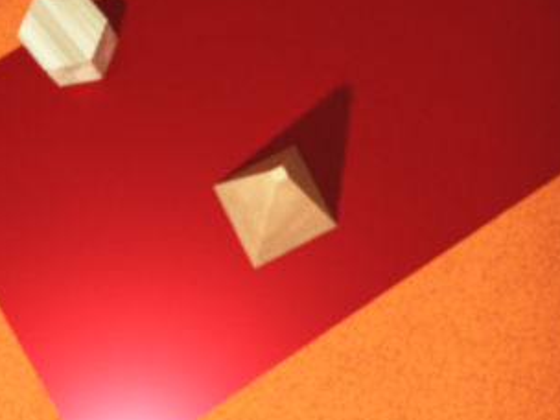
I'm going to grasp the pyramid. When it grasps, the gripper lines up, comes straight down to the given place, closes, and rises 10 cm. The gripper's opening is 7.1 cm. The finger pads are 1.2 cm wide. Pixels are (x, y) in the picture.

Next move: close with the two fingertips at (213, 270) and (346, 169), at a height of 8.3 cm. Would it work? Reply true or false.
false
